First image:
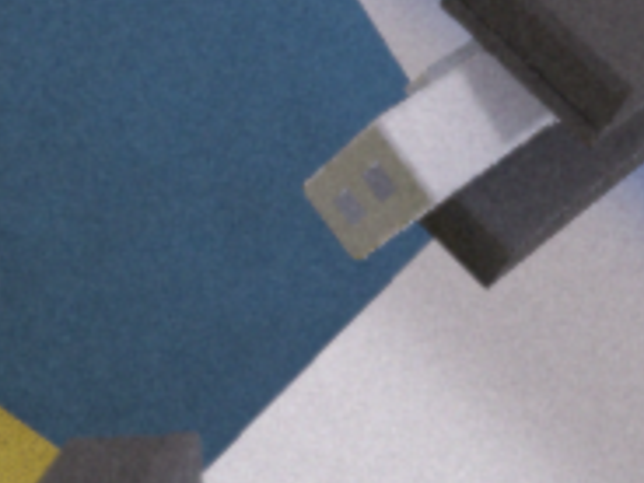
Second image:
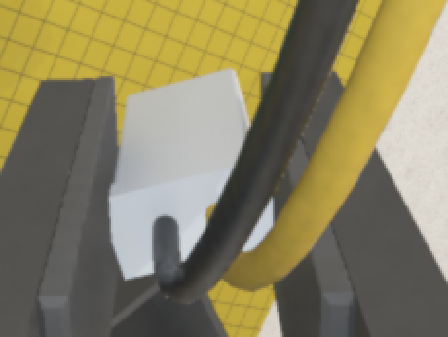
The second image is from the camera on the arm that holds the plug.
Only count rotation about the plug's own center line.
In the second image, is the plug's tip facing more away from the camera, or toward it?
Away

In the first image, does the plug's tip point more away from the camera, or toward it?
Toward

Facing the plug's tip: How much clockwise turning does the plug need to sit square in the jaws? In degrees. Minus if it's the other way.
-14.0
